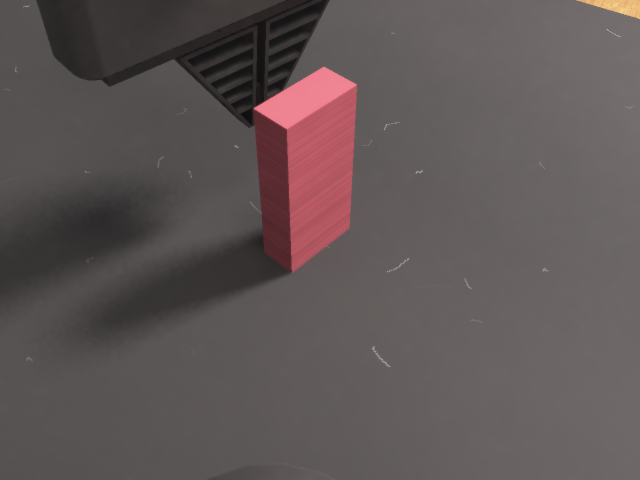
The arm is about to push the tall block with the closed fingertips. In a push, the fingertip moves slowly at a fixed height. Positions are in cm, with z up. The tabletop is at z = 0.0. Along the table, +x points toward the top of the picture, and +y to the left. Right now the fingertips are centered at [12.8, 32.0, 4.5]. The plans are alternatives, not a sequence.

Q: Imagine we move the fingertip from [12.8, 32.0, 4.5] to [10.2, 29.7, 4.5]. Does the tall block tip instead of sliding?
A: Yes

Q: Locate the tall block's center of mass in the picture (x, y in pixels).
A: [307, 175]

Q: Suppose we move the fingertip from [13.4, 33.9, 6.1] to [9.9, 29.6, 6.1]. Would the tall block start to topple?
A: Yes.

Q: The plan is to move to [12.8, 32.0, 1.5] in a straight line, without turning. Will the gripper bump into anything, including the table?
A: No.
